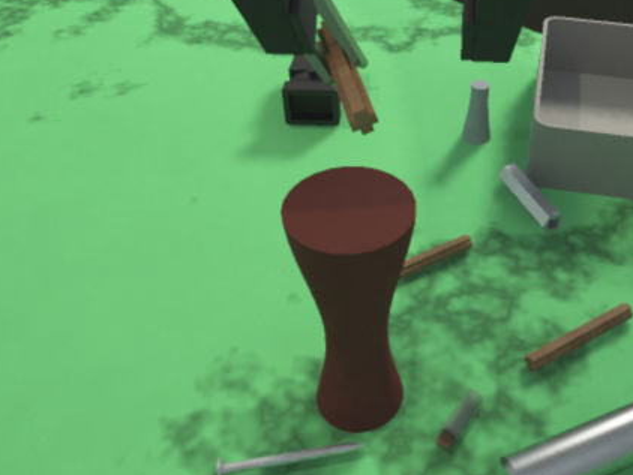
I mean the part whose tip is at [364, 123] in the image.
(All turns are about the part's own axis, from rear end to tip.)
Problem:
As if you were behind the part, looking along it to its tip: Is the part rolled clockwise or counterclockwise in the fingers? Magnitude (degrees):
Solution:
counterclockwise, 16.2 degrees
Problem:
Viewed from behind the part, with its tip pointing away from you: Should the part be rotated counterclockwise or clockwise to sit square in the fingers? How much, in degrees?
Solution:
clockwise, 16.2 degrees
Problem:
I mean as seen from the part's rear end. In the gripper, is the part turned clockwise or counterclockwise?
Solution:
counterclockwise
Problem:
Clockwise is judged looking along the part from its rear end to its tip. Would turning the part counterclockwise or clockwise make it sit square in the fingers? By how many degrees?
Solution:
clockwise, 16.2 degrees
